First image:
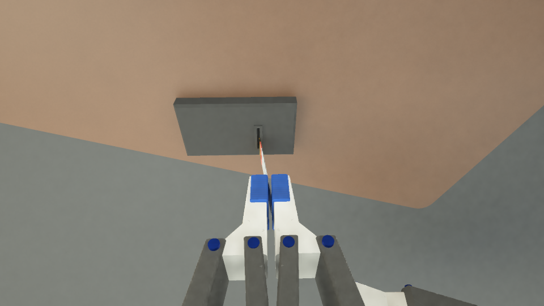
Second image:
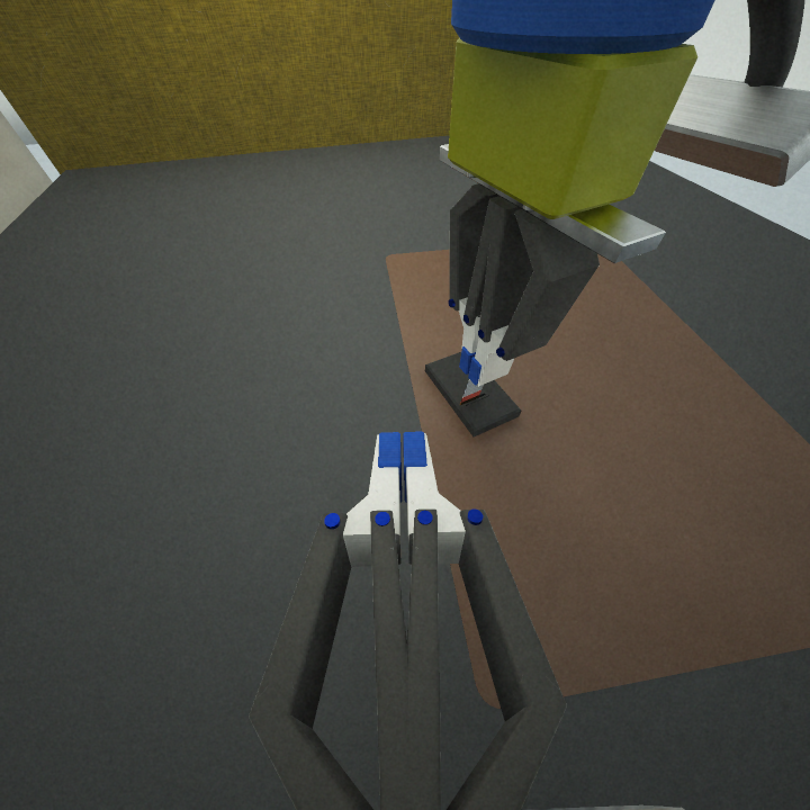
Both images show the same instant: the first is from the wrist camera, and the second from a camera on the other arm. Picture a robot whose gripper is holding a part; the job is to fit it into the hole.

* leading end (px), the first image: (259,146)
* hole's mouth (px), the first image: (258,138)
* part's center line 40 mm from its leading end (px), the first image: (269,196)
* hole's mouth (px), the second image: (475,397)
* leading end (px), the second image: (468,401)
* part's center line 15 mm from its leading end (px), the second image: (473,389)
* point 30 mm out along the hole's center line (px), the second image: (483,367)
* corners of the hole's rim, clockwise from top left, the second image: (465,400), (484,393), (486,394), (466,402)
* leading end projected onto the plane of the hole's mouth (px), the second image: (468,401)
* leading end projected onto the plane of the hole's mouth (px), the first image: (260,146)
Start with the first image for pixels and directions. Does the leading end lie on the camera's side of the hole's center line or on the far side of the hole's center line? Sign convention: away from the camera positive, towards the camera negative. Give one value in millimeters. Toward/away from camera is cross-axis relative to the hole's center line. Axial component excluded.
6.2
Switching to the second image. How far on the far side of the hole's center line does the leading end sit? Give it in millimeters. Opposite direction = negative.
-4.8
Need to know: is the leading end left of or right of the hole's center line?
left
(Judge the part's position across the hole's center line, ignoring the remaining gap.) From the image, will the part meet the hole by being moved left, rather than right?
No
